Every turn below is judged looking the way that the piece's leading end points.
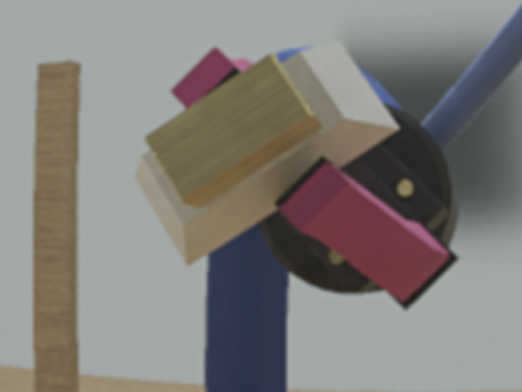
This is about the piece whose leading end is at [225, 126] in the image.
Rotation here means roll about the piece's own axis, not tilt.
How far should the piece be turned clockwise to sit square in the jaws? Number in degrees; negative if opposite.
10.8

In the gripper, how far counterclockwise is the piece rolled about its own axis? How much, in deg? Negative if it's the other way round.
10.8
